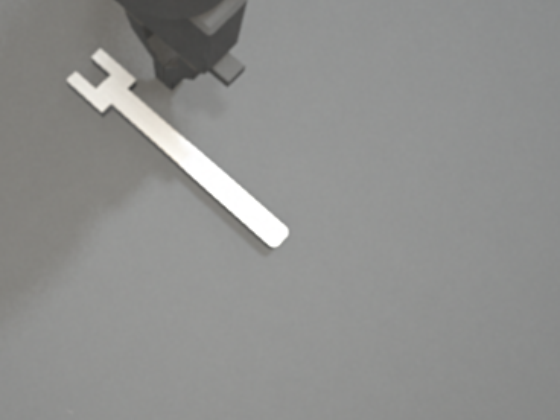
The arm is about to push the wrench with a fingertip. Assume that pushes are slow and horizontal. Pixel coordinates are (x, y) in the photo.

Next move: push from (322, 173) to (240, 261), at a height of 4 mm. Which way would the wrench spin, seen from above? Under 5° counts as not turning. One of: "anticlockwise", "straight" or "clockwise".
clockwise
